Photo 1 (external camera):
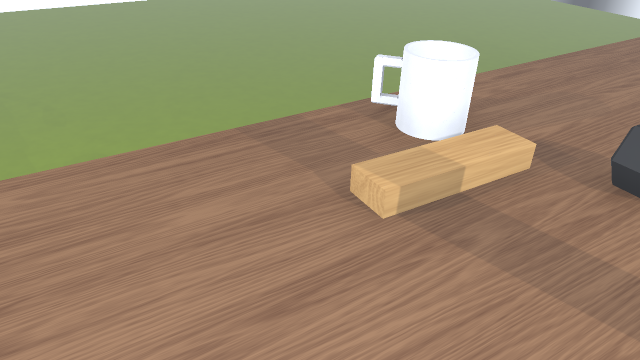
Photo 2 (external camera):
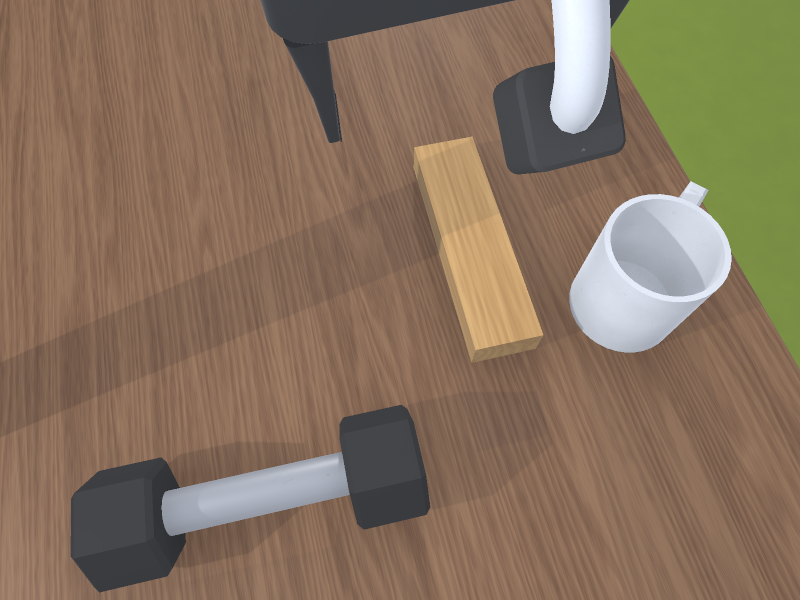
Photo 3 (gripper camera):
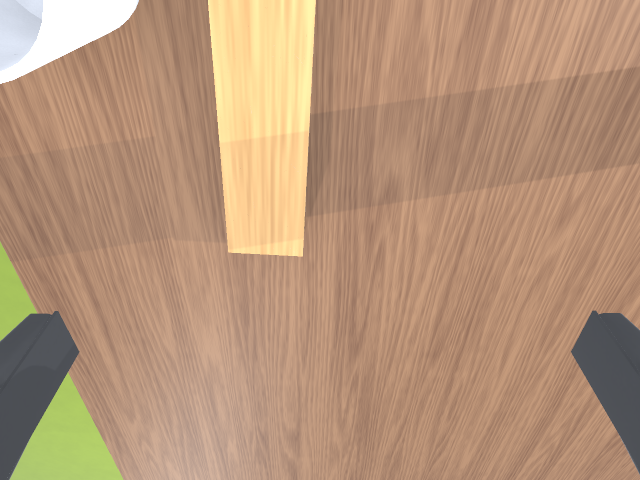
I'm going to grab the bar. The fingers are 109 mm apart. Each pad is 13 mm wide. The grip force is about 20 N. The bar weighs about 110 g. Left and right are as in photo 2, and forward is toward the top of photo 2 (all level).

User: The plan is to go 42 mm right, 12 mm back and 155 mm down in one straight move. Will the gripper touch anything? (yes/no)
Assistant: yes
